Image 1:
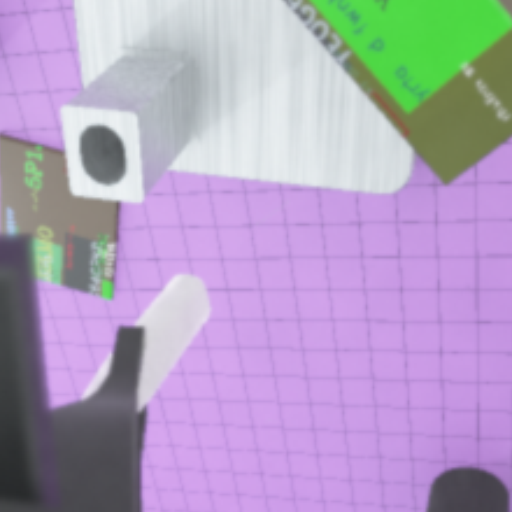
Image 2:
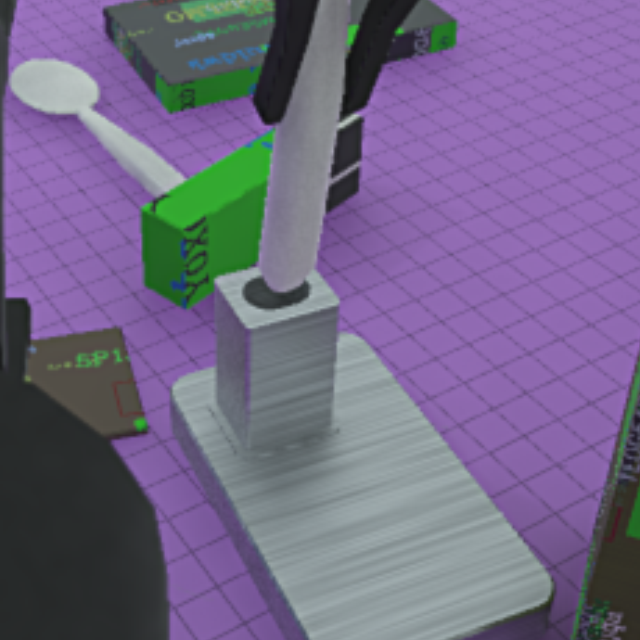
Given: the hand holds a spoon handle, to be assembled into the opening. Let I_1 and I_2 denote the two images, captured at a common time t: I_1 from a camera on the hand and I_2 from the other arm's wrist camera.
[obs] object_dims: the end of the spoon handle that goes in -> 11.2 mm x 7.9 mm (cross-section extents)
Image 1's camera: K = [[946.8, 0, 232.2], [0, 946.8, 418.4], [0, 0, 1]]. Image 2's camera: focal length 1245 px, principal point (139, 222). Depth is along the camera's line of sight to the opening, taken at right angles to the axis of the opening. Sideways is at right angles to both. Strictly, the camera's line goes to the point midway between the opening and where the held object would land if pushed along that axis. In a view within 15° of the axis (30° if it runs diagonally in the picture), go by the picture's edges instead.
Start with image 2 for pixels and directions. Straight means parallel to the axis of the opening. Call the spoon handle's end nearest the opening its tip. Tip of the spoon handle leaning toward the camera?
Yes

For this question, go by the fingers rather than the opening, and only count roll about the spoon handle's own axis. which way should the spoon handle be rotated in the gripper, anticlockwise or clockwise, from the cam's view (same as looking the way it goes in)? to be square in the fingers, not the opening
clockwise

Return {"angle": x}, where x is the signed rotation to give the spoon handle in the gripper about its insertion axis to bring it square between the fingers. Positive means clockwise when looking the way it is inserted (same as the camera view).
{"angle": 20}

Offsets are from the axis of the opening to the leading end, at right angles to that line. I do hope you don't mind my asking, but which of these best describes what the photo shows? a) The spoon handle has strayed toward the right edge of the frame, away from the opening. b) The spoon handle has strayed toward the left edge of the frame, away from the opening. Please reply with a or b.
a

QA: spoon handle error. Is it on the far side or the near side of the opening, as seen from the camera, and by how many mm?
Near side, 35 mm

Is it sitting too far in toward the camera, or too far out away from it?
Too far in toward the camera

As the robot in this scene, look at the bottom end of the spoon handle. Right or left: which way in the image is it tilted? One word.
left

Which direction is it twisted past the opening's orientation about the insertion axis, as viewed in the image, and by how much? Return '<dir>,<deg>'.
counterclockwise,20

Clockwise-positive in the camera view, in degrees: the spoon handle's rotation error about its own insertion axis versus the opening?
-20°
